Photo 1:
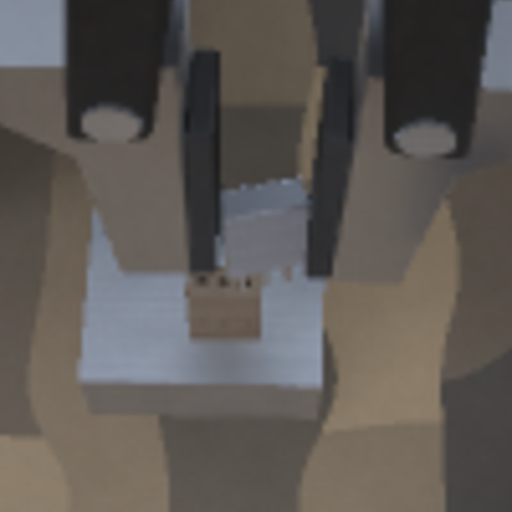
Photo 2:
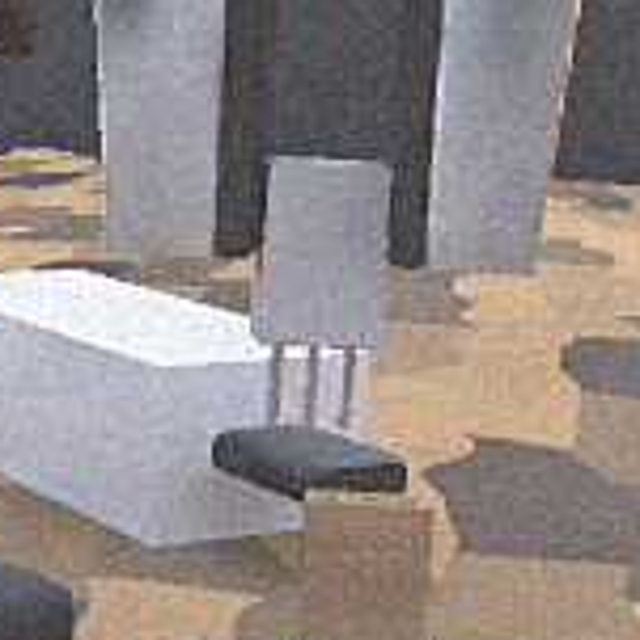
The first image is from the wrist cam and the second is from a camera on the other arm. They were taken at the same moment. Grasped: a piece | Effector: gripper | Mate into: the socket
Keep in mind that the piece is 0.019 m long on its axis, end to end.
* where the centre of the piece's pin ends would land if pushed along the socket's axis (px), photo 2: (304,488)
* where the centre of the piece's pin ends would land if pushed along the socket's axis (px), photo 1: (264,298)
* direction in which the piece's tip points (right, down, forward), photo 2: [-0.11, 0.94, 0.32]
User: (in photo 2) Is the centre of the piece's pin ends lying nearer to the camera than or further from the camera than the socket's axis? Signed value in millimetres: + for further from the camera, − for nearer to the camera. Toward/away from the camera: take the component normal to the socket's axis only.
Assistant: 2.4
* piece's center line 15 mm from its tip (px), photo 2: (325,215)
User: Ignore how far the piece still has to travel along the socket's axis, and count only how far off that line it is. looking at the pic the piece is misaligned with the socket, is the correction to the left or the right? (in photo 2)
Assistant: to the right
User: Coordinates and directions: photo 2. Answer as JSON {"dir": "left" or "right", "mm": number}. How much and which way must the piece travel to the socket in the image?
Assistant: {"dir": "right", "mm": 4.6}
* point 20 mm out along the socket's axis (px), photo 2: (388,212)
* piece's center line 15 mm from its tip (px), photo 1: (263,216)
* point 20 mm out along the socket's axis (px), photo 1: (221,197)
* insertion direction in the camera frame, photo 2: [-0.09, 0.95, 0.30]
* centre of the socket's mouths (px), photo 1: (224,281)
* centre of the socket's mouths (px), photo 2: (369,499)
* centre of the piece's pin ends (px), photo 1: (264,282)
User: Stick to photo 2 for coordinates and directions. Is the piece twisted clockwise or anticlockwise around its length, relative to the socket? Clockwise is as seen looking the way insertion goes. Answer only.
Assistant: anticlockwise
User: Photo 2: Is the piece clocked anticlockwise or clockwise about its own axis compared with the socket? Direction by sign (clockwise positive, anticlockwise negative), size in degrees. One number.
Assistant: -14
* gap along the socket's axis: 4.3 mm
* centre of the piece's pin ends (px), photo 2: (307,427)
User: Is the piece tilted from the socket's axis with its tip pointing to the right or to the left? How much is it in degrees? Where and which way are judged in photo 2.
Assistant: left, 1 deg
